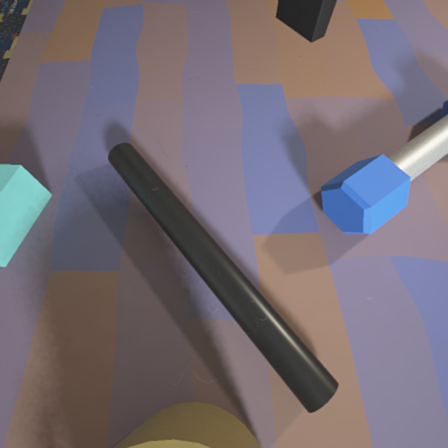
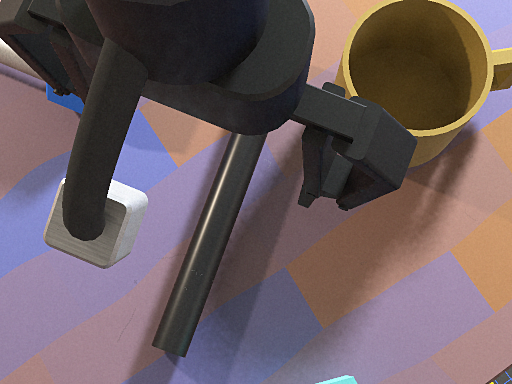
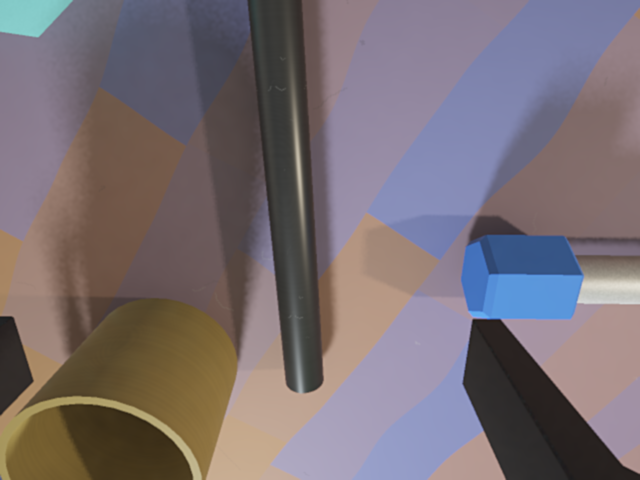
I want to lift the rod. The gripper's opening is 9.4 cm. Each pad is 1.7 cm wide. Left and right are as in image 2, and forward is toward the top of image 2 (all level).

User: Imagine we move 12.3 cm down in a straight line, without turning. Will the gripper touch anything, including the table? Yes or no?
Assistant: No
